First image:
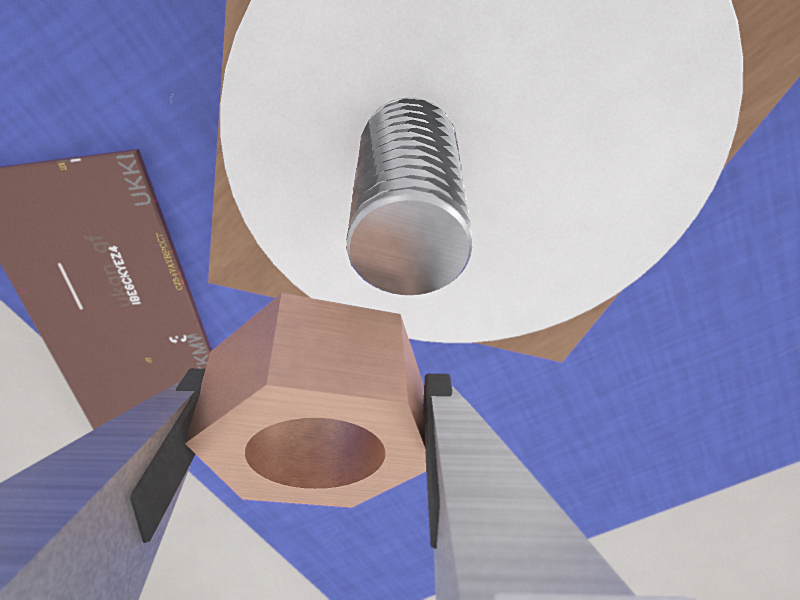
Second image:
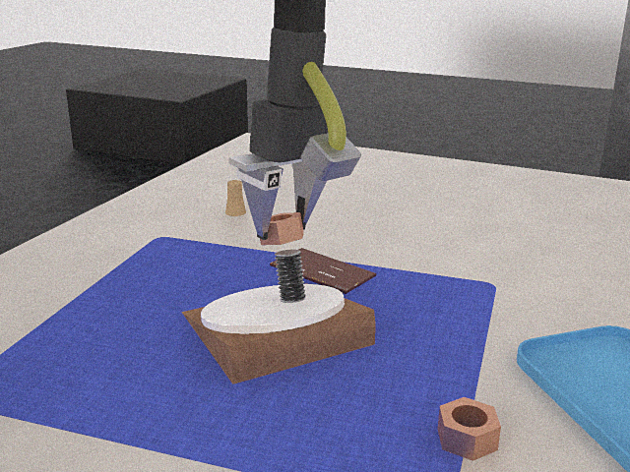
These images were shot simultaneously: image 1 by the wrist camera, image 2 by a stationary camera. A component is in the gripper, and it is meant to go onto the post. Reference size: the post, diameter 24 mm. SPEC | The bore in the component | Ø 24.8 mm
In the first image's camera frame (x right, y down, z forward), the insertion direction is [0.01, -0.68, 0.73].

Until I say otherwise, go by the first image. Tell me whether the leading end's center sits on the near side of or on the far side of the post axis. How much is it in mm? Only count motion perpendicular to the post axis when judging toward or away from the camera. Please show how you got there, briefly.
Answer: The first image: leading end at (322, 366), post at (409, 251)
The second image: leading end at (282, 239), post at (287, 252)
Let g be the gap along the axis, d the offset away from the first image's camera, and s the offset to the right in the first image
s ≈ -14.7 mm
In the first image it looks 23.8 mm out along the axis: 0.61 g + 0.79 d + 0.1 s = 23.8
In the second image it looks 12.3 mm out along the axis: 0.98 g + 0.16 d - 0.11 s = 12.3
Solving: g = 6.5 mm, d = 27.0 mm
=> 27.0 mm to the far side
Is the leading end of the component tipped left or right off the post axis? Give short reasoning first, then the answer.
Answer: Leading end at (322, 366)
20 mm back along its center line: (316, 454)
If it were straight, that would be at (308, 453)
The difference has a component of 8.1 px right
At about 5.62 px/mm, that's 8.1 / 5.62 = 1.4 mm
Its back end leans asin(1.4 / 20) = 4° that way, so its leading end points left
=> left
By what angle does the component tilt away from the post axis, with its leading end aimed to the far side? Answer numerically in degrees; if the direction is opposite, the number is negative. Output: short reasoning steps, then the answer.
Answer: Leading end at (322, 366)
20 mm back along its center line: (316, 454)
If it were straight, that would be at (308, 453)
The difference has a component of 0.3 px to the far side
At about 2.87 px/mm, that's 0.3 / 2.87 = 0.1 mm
Its back end leans asin(0.1 / 20) = 0° that way
=> 0
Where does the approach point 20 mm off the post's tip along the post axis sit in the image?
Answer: (409, 331)
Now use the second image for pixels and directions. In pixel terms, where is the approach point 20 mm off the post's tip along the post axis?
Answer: (284, 230)
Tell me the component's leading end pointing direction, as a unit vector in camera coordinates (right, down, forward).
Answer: [0.17, 0.96, 0.21]
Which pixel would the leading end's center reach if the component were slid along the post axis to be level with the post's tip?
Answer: (283, 246)
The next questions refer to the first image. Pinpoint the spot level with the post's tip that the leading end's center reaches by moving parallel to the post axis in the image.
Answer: (326, 343)
